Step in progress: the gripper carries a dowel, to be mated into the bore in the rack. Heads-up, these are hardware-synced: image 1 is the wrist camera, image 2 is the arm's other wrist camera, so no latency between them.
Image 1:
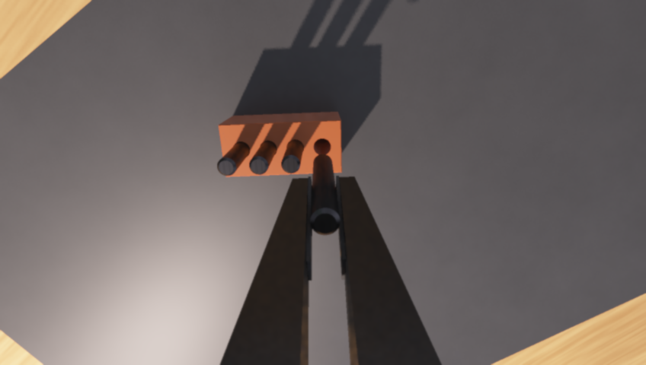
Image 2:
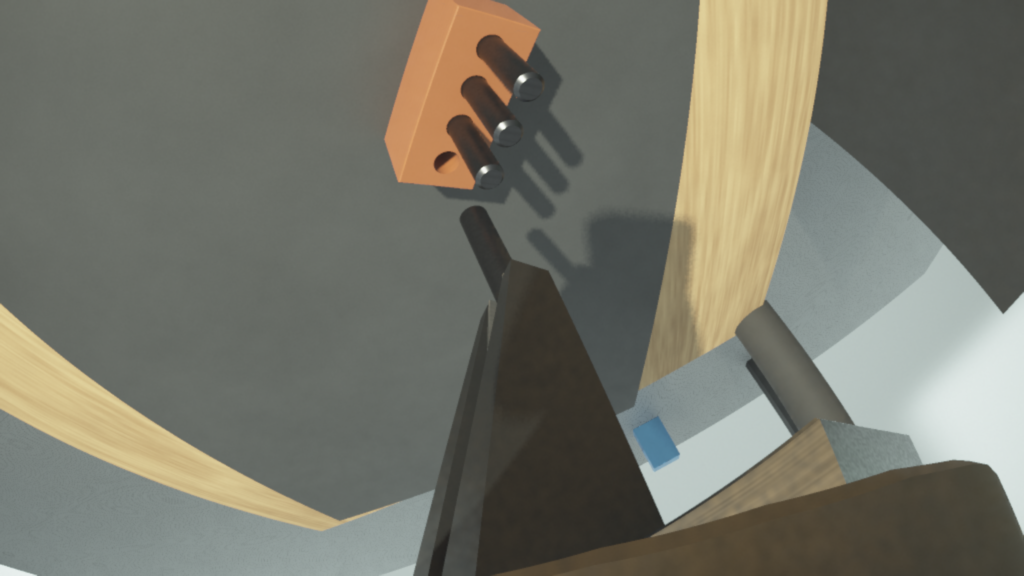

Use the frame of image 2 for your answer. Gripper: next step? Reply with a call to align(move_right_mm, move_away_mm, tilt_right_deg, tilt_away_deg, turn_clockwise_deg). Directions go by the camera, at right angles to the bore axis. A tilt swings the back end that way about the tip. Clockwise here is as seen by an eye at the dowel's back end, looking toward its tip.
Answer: align(0.0, 0.0, 0, 0, 0)
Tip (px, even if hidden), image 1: (322, 162)
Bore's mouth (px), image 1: (322, 146)
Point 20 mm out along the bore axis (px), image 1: (322, 157)
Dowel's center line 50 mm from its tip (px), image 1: (324, 214)
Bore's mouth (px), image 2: (446, 162)
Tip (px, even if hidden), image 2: (472, 214)
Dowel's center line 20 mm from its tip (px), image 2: (496, 264)
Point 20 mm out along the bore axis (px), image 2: (464, 199)
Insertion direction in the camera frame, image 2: [-0.36, -0.71, 0.60]
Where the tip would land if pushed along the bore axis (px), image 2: (446, 162)
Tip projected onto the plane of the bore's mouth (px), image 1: (322, 146)
